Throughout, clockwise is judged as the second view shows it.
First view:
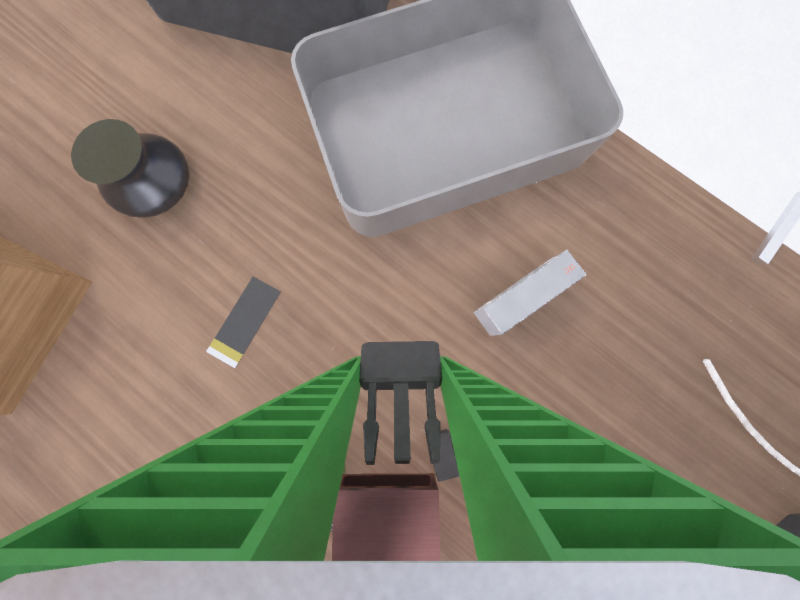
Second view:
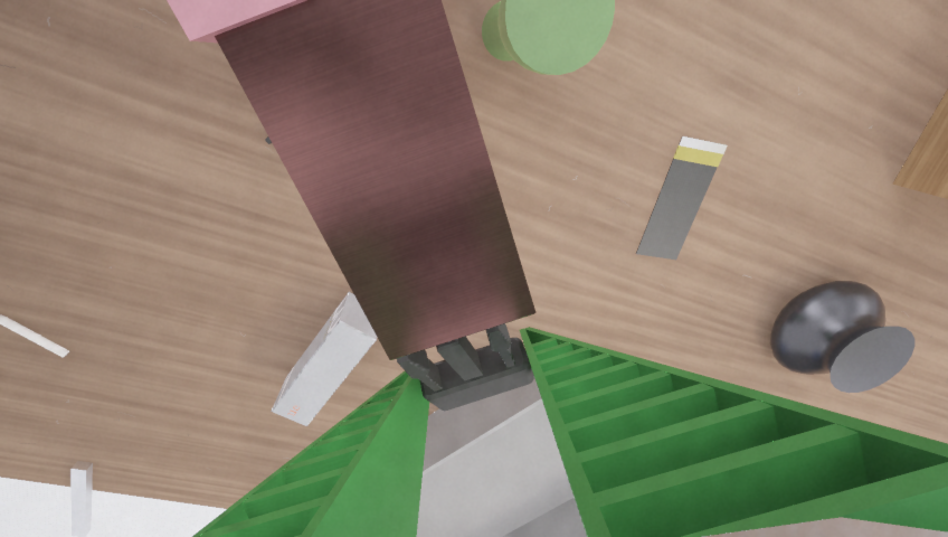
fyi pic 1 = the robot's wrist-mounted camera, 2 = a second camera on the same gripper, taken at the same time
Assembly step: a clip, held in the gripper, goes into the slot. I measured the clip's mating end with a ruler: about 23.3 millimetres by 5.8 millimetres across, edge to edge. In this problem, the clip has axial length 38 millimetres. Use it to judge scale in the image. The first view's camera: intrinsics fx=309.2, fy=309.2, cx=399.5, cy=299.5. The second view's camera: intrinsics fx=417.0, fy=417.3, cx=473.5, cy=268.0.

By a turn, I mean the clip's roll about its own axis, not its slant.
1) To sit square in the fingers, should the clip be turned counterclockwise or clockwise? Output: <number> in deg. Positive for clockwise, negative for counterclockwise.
0.5

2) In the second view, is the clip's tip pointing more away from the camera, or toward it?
Toward
